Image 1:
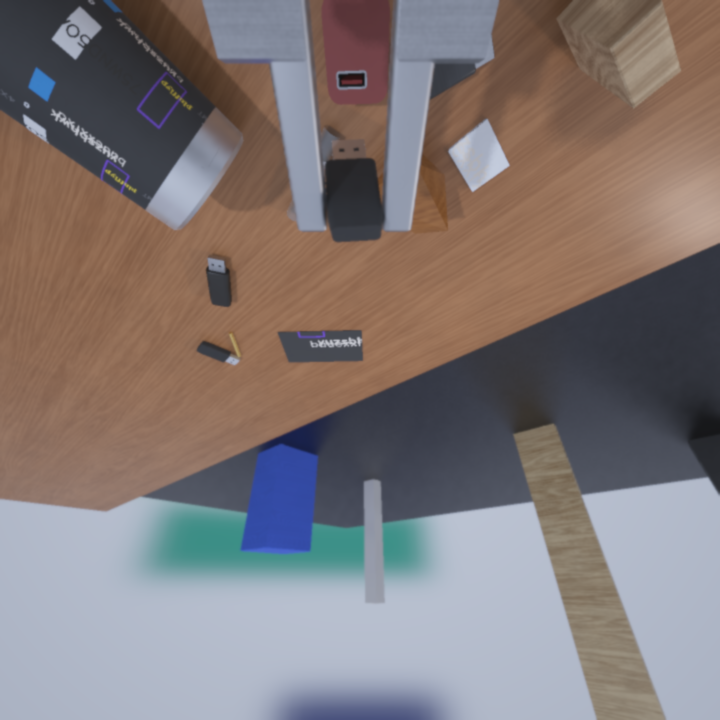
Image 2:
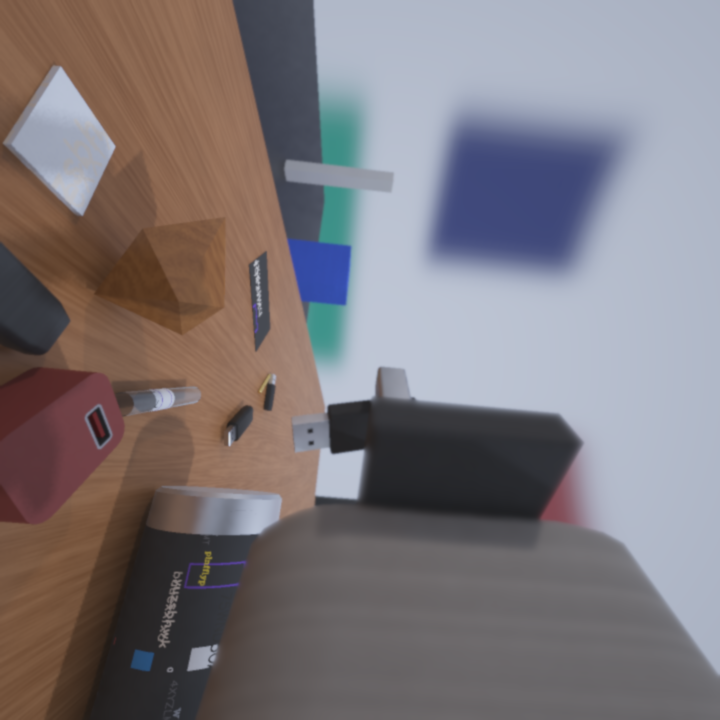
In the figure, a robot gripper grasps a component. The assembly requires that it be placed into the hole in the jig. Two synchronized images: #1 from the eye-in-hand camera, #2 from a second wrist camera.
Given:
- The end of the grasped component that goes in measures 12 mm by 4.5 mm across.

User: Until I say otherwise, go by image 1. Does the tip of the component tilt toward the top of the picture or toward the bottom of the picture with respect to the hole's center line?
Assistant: Up
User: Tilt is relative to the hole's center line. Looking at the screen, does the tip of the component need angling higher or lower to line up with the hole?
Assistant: Lower
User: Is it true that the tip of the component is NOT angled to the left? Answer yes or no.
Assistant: no
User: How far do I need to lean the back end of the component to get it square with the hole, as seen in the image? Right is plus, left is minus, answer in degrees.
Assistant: -5°
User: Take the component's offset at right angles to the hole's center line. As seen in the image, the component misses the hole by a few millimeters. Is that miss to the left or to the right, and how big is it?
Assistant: To the left, 1 mm
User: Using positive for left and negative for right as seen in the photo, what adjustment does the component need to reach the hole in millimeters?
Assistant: -1 mm
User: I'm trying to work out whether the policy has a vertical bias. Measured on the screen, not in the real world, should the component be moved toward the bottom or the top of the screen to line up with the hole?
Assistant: Top
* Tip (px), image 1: (348, 145)
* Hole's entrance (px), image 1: (351, 80)
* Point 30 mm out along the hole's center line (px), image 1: (350, 102)
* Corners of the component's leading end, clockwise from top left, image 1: (331, 139), (364, 138), (363, 150), (332, 151)
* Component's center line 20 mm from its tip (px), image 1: (351, 183)
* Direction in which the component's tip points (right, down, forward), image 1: [-0.08, -0.93, 0.37]
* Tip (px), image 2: (292, 434)
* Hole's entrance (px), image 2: (99, 426)
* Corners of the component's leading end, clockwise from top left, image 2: (291, 416), (294, 443), (294, 453), (291, 425)
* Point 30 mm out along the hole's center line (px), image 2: (197, 435)
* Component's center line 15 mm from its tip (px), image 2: (337, 428)
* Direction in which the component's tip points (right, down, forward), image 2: [-0.98, 0.09, -0.20]
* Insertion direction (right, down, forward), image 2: [-0.99, -0.10, -0.03]
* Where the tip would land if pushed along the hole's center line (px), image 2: (110, 418)
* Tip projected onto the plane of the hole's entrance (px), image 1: (350, 92)
